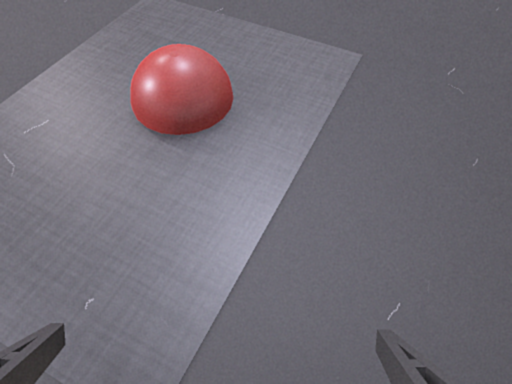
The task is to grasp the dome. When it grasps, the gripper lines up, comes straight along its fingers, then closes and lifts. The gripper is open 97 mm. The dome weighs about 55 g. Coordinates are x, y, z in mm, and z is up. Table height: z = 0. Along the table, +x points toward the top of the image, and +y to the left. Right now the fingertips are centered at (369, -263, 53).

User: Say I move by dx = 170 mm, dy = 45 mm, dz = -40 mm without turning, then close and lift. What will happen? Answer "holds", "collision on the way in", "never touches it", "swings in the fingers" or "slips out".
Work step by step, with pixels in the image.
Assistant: Open fingertips: (98, 85) and (243, 88)
Their height above the table: 13 mm
Way in: clear.
The fingers overlap it by 24 mm from their tips.
Width at the pads: 65 mm
Once gripped, the pads press on it about 25° from head-on.
Weight: about 55 g
Center of mass: (180, 82)
The pads can hold that.
Answer: holds

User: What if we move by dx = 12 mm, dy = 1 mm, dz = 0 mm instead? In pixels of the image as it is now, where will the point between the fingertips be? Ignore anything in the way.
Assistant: (218, 299)

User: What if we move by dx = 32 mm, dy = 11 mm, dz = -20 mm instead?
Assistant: (201, 267)

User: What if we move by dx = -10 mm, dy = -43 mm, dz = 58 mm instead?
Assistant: (451, 314)
